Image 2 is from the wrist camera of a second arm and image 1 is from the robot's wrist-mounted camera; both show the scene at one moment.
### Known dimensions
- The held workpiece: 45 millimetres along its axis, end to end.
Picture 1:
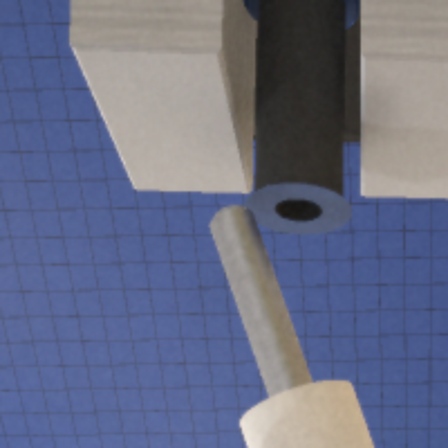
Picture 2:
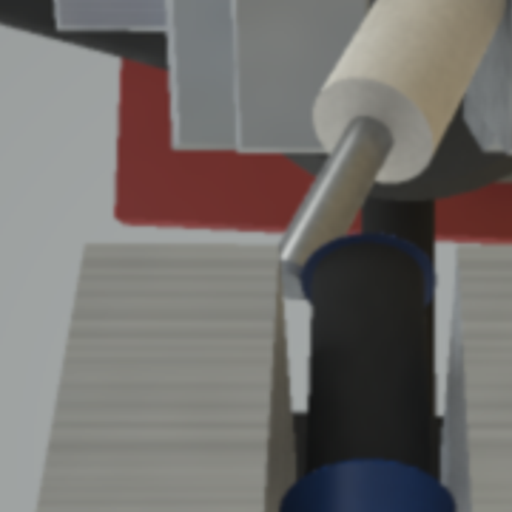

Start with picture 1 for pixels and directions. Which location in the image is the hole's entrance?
(298, 210)
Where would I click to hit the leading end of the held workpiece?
(229, 214)
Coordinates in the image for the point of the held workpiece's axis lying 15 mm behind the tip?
(285, 373)
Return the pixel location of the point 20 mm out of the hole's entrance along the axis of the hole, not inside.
(294, 430)
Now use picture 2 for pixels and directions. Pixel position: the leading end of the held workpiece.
(286, 285)
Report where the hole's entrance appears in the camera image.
(368, 282)
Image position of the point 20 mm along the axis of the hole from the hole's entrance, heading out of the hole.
(368, 99)
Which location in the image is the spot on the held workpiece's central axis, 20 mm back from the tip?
(381, 116)
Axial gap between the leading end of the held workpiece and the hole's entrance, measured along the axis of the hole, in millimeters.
1 mm
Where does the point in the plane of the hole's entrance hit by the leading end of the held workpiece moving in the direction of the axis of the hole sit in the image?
(286, 300)
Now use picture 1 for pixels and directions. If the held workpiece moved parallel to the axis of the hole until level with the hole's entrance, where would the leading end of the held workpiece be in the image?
(229, 197)
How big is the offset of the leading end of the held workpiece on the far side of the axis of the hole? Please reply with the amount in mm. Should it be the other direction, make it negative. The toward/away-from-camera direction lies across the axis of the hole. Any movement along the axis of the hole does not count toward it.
-1
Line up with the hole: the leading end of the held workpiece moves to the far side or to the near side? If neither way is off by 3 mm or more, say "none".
none
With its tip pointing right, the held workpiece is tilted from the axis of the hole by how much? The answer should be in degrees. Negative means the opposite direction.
-20.0
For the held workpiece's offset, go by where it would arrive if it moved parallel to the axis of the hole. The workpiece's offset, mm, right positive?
-6 mm
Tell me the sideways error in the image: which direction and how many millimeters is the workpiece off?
Left, 6 mm
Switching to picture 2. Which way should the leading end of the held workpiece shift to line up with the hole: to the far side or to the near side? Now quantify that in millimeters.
near side, 2 mm
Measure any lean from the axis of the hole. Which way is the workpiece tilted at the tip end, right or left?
Left
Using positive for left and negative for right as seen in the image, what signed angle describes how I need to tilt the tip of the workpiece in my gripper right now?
-20.1°
